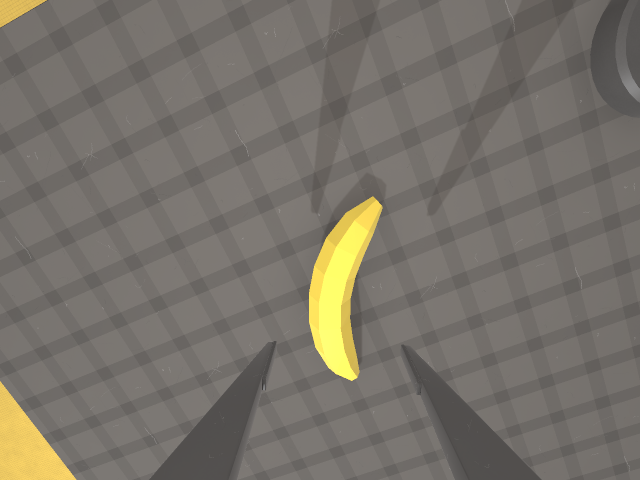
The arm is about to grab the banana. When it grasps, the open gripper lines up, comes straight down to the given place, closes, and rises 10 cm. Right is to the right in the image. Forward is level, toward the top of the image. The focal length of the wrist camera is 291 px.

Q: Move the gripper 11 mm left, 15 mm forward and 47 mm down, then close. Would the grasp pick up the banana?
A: Yes.

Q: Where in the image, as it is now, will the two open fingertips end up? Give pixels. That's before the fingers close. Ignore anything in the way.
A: [271, 292] and [371, 294]

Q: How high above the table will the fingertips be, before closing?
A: 8 mm
